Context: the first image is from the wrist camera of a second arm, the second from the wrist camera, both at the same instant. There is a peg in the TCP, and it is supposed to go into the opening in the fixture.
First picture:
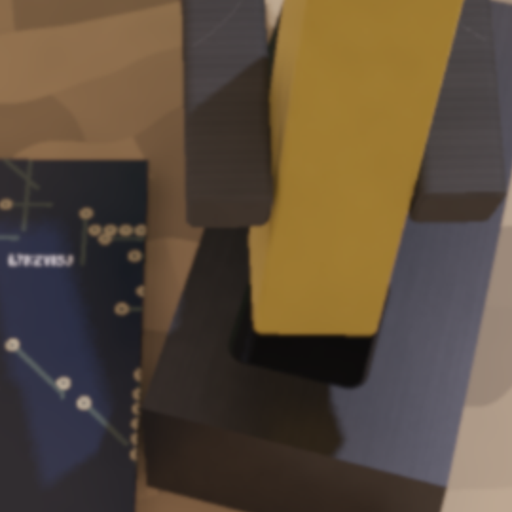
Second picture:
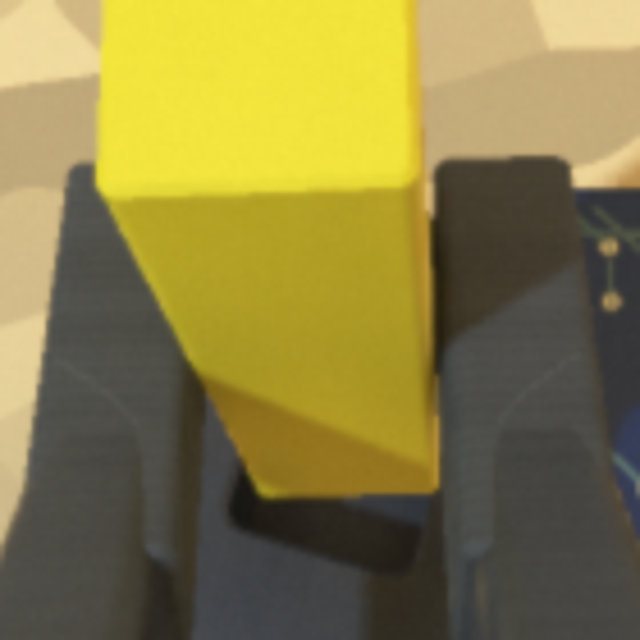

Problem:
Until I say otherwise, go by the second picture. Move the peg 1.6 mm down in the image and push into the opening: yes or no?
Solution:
No. Tilt the peg's top 4 degrees right, pivoting on its tip. Twist it 17 degrees clockwise, as seen from its top. Then make that move, and push it straight in.
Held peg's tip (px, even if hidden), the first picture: [311, 283]
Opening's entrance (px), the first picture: [310, 316]
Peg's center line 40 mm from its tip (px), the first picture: [355, 62]
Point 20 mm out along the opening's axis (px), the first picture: [318, 223]
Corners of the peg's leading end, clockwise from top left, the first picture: [252, 236], [362, 238], [372, 333], [257, 331]
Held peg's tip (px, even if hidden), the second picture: [347, 408]
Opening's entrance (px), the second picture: [342, 458]
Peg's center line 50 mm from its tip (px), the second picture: [282, 148]
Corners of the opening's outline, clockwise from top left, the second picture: [280, 344], [461, 396], [408, 577], [221, 521]
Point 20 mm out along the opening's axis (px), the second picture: [341, 390]
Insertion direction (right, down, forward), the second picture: [0.02, 0.33, 0.94]
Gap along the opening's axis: 9.8 mm
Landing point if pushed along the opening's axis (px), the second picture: [347, 440]
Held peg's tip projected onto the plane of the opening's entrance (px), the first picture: [307, 327]
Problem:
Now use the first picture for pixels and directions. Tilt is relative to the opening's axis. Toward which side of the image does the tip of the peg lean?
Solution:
Left
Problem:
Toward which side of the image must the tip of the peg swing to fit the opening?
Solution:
Right
